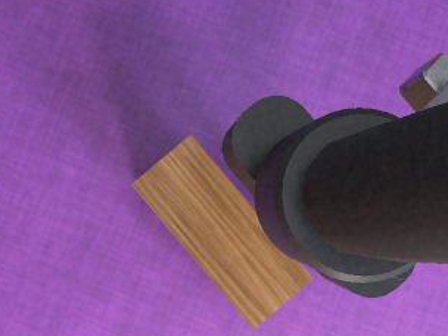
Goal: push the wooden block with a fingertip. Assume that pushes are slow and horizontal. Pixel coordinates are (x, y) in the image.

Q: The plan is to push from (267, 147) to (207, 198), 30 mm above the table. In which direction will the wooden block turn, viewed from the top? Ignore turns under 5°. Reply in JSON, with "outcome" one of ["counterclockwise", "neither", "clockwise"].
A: {"outcome": "counterclockwise"}
